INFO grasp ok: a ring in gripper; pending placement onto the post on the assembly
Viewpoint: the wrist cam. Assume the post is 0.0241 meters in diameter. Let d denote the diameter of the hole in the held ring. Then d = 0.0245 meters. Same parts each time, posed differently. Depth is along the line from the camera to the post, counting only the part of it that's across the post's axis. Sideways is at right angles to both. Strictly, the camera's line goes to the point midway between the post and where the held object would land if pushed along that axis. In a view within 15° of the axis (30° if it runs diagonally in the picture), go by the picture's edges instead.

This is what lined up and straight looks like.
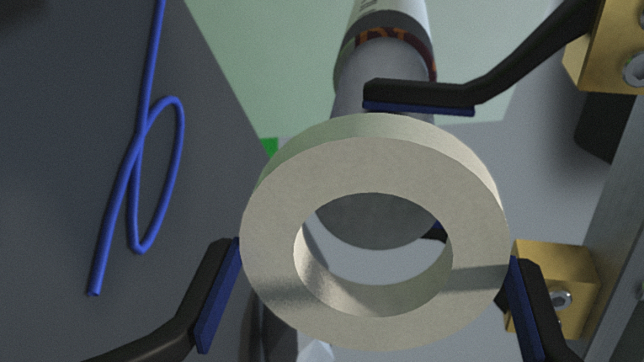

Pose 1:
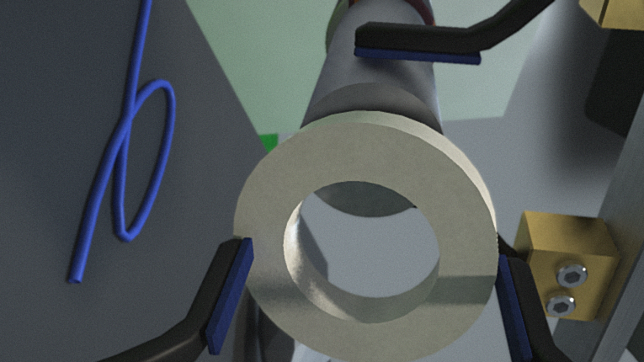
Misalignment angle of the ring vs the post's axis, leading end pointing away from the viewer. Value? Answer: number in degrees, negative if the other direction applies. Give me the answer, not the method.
10.4
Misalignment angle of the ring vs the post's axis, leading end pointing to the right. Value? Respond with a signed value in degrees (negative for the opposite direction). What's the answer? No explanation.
8.6
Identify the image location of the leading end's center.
x=369, y=234

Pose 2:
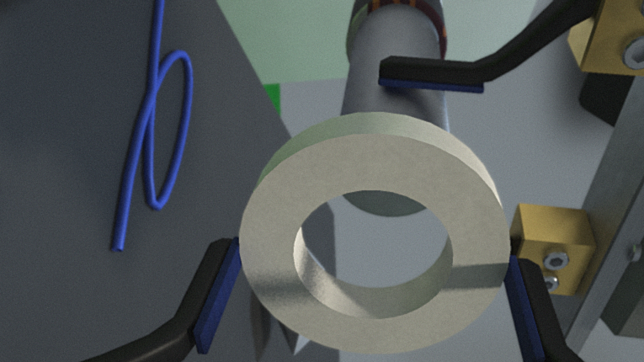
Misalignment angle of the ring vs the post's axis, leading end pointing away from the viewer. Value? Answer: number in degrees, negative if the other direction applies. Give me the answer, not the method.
8.2
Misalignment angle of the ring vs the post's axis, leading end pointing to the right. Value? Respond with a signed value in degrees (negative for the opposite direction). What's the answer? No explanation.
-0.8
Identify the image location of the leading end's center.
x=374, y=230

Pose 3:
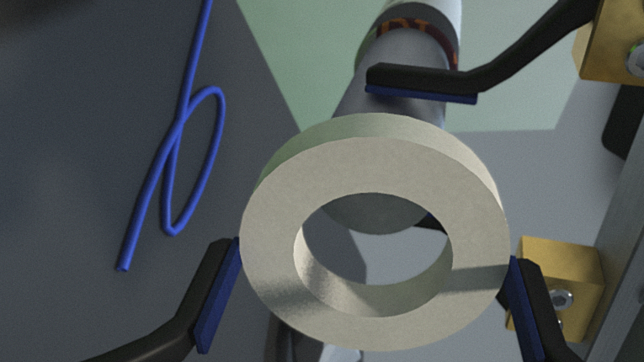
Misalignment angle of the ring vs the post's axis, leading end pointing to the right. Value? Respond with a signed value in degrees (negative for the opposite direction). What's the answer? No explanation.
-6.1
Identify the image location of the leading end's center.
x=374, y=229

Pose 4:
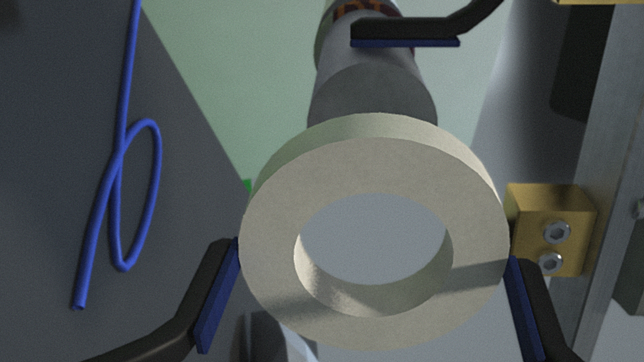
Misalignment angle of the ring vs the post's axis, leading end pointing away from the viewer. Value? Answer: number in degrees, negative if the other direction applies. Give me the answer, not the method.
-4.7
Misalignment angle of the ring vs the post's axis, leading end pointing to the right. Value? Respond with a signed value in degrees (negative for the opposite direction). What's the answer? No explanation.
1.1
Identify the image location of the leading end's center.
x=372, y=229

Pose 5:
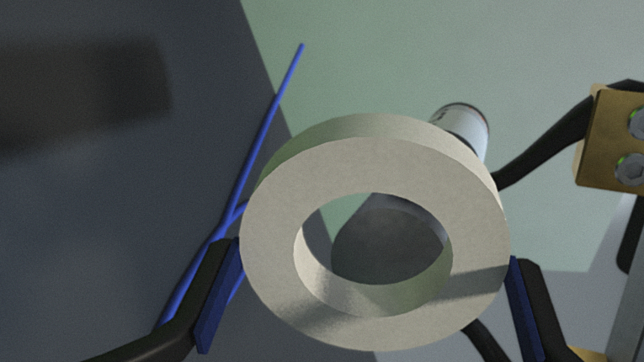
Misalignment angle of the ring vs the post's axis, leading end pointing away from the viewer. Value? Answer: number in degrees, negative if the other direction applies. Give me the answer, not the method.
-8.7
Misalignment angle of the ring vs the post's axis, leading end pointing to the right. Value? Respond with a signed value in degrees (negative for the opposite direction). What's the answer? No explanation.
-16.8
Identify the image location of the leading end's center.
x=374, y=229

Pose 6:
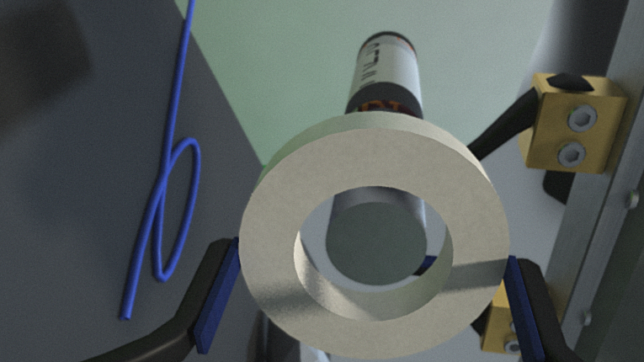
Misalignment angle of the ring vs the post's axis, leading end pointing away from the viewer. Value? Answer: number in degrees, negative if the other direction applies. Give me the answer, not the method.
4.1
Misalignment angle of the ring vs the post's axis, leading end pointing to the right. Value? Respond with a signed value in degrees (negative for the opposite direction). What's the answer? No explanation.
-3.2
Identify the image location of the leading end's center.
x=372, y=232

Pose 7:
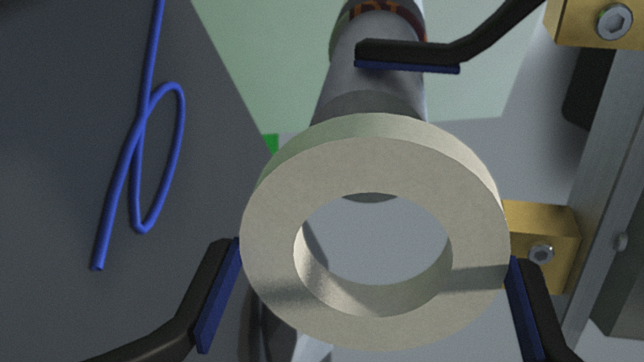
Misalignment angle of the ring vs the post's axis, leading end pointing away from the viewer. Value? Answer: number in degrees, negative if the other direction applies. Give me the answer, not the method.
0.0
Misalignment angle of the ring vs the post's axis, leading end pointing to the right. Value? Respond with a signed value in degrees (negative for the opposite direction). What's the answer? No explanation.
0.1
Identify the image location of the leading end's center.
x=374, y=229
